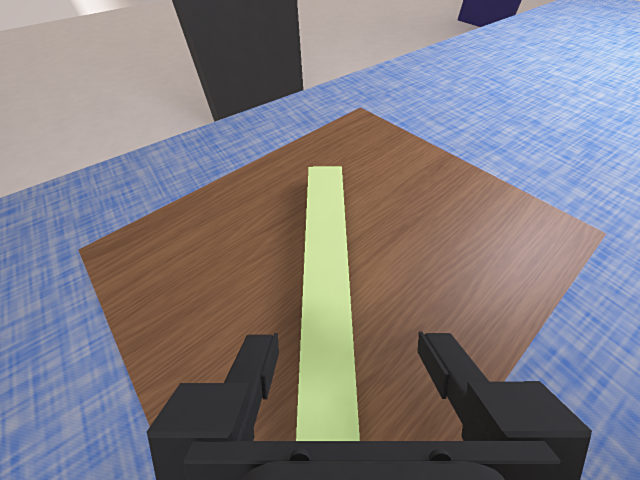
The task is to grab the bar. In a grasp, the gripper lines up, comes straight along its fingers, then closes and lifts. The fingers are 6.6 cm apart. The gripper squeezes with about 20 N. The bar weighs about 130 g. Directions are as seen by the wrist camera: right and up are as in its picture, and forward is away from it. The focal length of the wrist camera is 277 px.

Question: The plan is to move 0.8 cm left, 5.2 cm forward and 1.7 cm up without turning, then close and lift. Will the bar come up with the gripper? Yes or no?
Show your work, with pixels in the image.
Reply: Open fingertips: (278, 287) and (378, 286)
Their height above the table: 2.6 cm
Way in: clear.
Between the pads: nothing. They close 0.3 cm to the side of it.
Answer: No
